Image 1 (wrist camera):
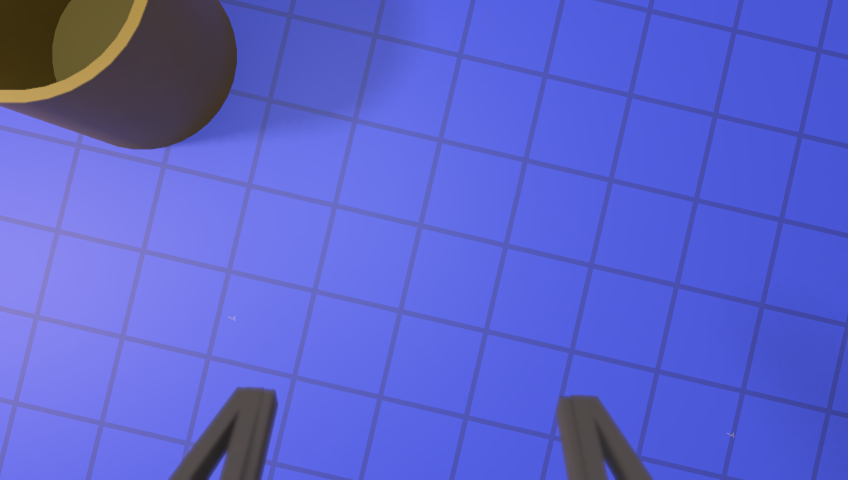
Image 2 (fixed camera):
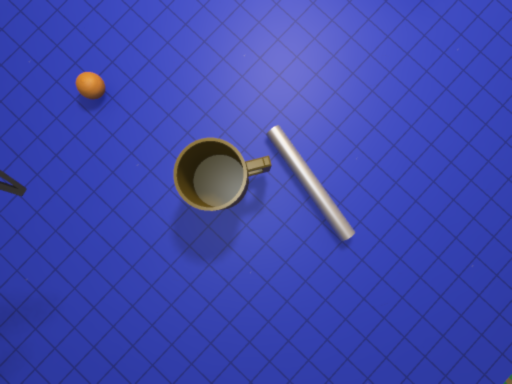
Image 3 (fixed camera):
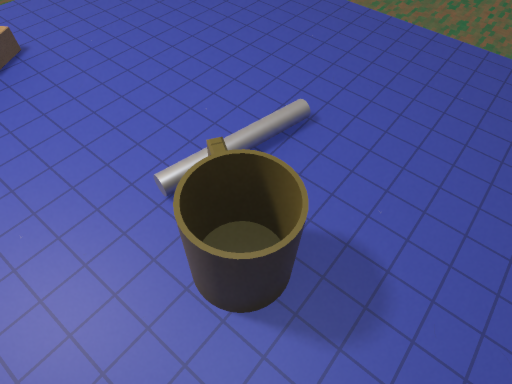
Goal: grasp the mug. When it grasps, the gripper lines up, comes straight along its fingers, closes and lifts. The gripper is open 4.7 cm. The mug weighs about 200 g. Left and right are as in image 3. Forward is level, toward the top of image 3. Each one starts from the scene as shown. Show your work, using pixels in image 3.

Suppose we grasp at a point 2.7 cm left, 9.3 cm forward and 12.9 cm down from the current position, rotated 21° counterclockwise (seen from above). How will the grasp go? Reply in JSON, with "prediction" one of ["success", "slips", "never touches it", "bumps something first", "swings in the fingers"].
Open fingertips: (248, 315) and (324, 324)
Their height above the table: 2.8 cm
Way in: clear.
Between the pads: nothing. They close 1.3 cm to the side of it.
Answer: {"prediction": "never touches it"}

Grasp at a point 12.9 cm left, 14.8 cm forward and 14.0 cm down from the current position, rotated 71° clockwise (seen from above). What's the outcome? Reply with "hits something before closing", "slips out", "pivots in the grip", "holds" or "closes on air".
Open fingertips: (131, 275) and (153, 219)
Their height above the table: 1.7 cm
Way in: clear.
Between the pads: nothing. They close 4.2 cm to the side of it.
Answer: closes on air
